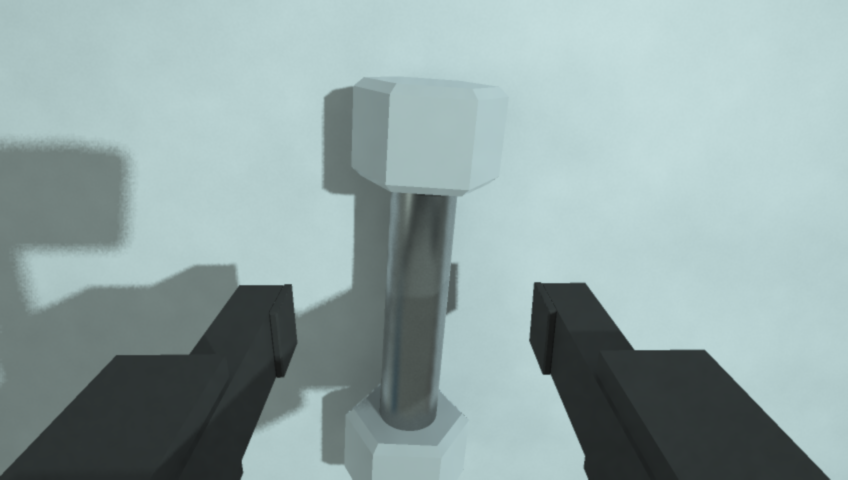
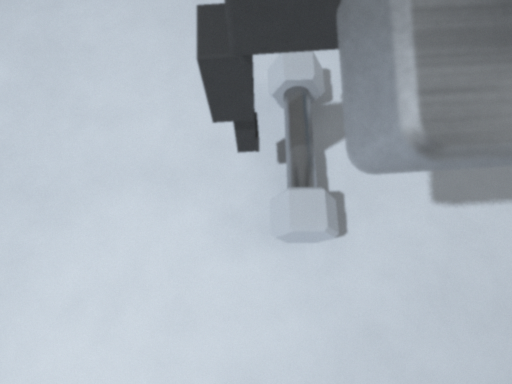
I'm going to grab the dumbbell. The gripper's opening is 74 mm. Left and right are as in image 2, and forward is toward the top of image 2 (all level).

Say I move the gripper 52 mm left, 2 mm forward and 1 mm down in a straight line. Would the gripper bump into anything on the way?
No
